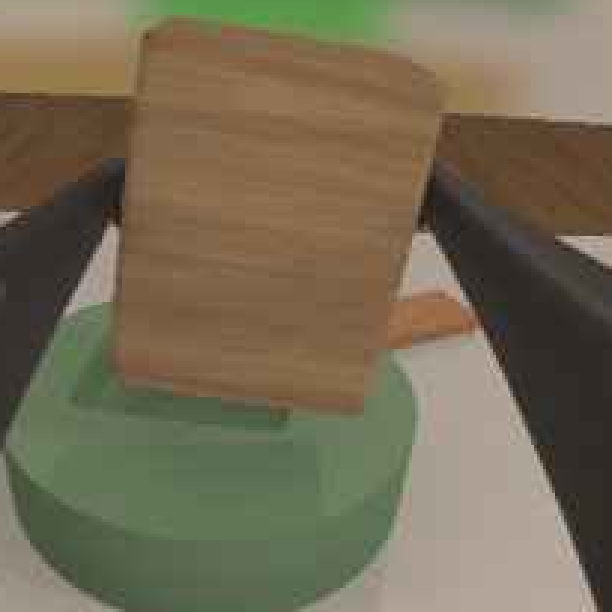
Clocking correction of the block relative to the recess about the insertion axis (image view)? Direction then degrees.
CW 4 deg
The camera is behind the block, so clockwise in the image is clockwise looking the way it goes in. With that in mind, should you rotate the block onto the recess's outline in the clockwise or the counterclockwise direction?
Rotate it in the clockwise direction.
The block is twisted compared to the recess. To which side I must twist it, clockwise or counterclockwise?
Clockwise
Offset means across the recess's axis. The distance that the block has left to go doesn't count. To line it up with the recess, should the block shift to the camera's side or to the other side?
the other side
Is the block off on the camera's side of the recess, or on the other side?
the camera's side
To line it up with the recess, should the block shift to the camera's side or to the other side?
the other side
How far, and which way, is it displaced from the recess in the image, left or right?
11.7 mm right
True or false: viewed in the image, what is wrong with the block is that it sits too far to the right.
True
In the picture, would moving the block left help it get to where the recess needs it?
Yes
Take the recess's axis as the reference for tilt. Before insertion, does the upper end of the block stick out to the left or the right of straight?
right
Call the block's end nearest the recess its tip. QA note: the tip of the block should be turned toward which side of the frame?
Right
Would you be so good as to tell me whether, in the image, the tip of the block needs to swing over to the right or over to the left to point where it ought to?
It needs to swing 6° over to the right.
